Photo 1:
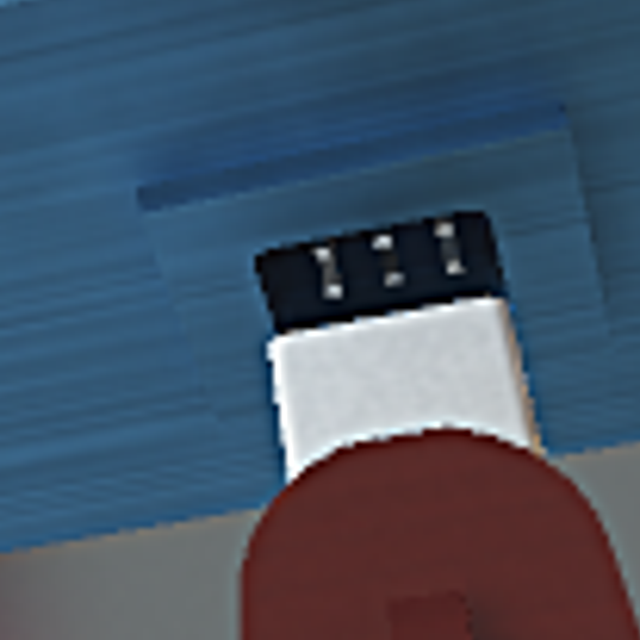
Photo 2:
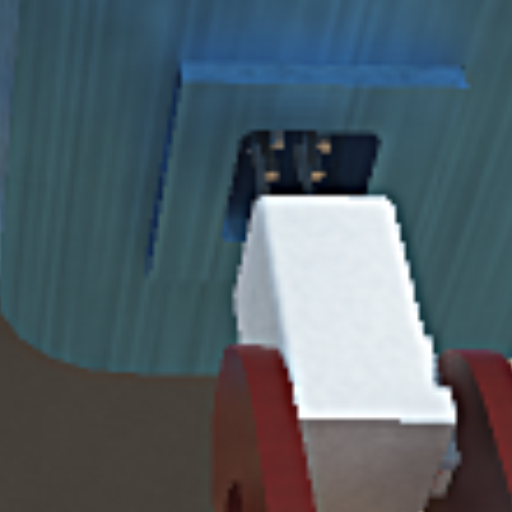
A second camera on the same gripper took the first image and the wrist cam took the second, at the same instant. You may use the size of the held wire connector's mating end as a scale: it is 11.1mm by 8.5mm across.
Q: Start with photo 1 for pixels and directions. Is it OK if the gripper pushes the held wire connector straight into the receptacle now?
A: Yes. It's lined up and straight, so push it straight in.
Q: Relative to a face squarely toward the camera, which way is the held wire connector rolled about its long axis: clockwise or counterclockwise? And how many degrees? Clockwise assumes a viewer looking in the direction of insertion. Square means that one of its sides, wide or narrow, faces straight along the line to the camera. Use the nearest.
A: counterclockwise, 3.0°
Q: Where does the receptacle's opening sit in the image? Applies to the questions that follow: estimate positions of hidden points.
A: (383, 286)
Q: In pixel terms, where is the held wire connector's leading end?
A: (399, 366)
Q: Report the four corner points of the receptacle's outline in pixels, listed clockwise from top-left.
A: (249, 252), (487, 206), (514, 319), (285, 361)
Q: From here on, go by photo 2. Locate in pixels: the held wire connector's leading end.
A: (310, 248)
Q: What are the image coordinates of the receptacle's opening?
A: (299, 189)
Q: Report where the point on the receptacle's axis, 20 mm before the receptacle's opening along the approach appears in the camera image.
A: (351, 466)
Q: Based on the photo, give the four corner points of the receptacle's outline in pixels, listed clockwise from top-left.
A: (242, 130), (383, 132), (351, 245), (219, 242)
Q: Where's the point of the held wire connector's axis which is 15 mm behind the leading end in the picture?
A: (350, 462)
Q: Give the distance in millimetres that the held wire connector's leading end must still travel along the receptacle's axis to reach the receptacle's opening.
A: 5 mm
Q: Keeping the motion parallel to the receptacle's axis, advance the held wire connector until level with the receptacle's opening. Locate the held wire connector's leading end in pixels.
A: (299, 189)
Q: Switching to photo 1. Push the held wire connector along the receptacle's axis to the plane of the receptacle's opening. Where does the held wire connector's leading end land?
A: (383, 286)
